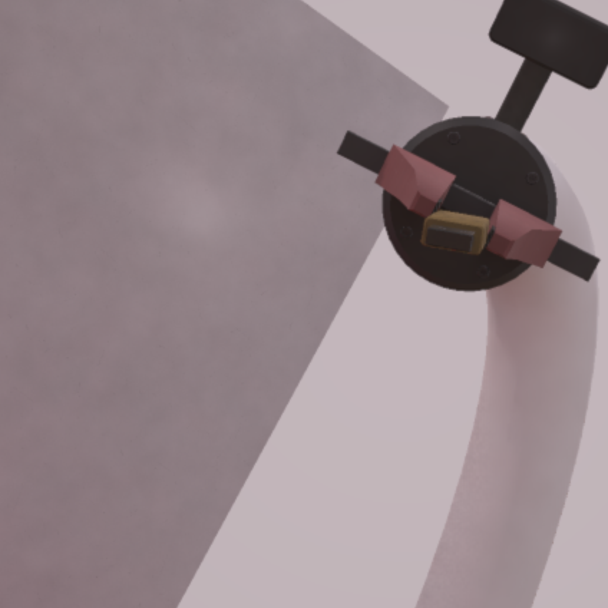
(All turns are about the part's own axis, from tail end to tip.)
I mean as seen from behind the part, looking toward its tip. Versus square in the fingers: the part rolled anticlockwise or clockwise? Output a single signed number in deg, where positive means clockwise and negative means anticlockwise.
17
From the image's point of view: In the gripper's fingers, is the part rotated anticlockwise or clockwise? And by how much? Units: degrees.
17° anticlockwise
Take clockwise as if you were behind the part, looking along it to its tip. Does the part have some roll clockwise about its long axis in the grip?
yes
